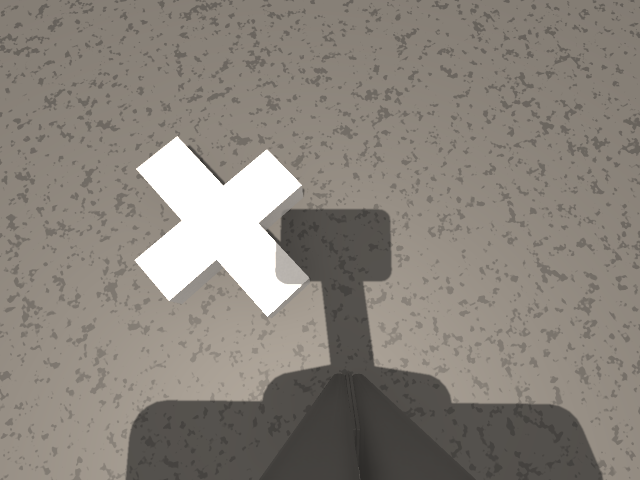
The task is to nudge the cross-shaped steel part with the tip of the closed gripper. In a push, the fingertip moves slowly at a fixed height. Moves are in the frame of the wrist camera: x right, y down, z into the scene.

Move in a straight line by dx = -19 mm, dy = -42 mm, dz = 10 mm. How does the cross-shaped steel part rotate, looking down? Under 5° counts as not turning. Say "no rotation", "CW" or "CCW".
CCW

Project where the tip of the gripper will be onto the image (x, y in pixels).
[291, 258]

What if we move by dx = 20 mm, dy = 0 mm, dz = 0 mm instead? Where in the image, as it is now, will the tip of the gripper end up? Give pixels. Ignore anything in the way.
[409, 387]

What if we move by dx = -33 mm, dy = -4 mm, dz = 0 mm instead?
[248, 376]

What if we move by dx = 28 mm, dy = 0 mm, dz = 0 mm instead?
[435, 387]
